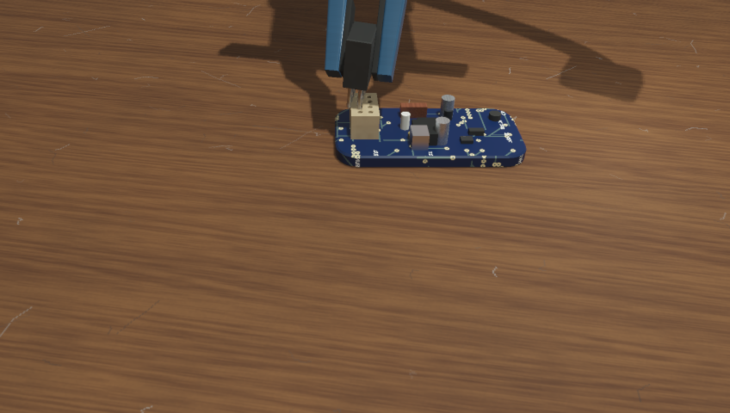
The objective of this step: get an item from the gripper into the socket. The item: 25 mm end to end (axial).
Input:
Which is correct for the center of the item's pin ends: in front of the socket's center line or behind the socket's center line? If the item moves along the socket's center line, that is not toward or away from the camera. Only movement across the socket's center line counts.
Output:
Behind
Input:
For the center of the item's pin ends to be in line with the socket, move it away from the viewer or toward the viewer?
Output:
Toward
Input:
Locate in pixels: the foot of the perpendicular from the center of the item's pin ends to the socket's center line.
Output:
(364,103)
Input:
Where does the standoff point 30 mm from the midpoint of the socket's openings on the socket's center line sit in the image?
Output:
(367,17)
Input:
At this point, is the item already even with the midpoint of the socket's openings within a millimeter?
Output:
Yes
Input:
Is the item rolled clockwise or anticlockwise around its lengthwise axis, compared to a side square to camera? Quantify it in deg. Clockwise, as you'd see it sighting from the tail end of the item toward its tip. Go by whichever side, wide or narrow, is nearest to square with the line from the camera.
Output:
6° clockwise
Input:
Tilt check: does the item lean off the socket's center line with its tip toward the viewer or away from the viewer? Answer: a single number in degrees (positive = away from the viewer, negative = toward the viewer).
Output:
1
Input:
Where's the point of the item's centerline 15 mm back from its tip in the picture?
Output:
(359,59)
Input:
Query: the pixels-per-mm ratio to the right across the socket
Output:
3.0
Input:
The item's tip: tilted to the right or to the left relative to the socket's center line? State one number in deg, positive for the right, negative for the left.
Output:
-3
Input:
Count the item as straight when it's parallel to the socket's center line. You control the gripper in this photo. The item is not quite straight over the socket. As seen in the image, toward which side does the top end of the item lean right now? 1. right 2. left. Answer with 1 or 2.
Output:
1
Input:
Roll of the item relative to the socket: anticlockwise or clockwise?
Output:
Clockwise
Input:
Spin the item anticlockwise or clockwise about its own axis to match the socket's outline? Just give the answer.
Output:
Anticlockwise
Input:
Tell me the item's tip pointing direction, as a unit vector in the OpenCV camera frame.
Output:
[-0.09, 0.78, 0.62]
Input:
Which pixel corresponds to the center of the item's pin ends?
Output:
(356,100)
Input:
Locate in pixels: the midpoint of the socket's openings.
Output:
(364,104)
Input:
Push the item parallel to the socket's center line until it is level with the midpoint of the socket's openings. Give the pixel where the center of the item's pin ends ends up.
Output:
(356,101)
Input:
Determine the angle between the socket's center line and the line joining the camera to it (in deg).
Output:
62
